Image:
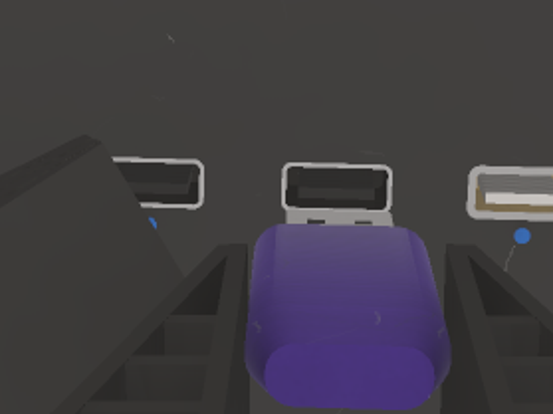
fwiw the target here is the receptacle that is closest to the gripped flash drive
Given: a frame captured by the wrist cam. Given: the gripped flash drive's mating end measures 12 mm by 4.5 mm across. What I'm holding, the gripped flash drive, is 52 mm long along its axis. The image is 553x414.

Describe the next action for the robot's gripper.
It's lined up and straight, so push it straight in.

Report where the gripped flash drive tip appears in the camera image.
x=338, y=229

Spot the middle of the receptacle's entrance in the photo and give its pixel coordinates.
x=336, y=188

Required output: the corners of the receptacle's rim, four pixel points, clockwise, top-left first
x=286, y=166, x=388, y=169, x=386, y=210, x=285, y=207

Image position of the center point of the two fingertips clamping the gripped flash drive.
x=345, y=330

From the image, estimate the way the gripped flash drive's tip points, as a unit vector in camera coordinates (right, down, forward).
[0.02, -0.30, 0.95]

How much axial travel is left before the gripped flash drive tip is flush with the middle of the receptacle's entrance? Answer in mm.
Unclear when looking along the axis: roughly 13 to 37 mm. A look from the side would help.

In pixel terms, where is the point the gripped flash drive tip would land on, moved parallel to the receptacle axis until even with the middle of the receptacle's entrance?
x=335, y=187

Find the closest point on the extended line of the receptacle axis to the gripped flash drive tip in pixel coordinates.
x=339, y=229

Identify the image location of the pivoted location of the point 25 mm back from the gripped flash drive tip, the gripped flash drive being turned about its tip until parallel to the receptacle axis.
x=342, y=291

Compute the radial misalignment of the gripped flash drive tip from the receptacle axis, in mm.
0.2
